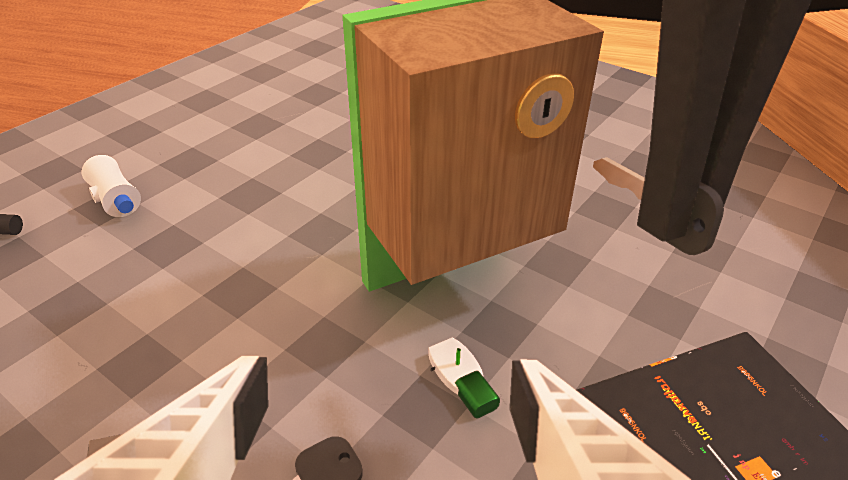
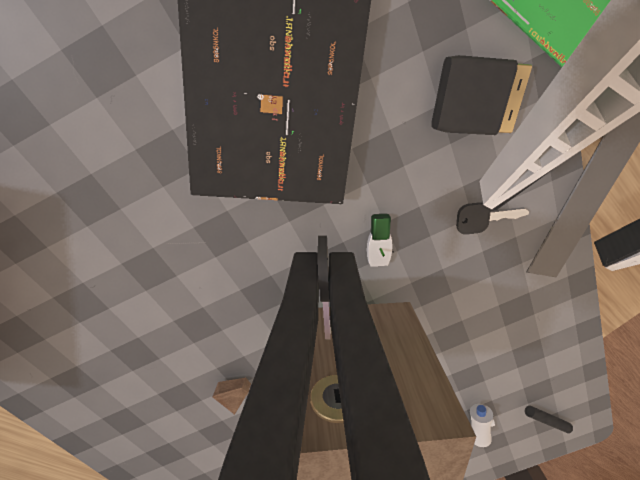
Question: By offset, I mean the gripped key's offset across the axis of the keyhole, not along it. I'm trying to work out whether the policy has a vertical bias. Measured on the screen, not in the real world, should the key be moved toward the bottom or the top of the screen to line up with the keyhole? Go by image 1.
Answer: Top

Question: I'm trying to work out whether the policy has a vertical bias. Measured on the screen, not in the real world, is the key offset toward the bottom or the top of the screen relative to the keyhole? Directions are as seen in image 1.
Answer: Bottom

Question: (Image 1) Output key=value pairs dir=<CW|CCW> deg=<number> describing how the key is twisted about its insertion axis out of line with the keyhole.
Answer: dir=CW deg=6

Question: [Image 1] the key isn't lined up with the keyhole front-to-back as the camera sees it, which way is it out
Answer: back, away from the camera

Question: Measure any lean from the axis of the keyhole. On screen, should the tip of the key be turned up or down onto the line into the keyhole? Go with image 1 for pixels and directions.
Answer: up

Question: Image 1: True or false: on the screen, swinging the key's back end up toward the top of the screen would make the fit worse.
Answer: True

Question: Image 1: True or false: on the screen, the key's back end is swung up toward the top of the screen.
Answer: True
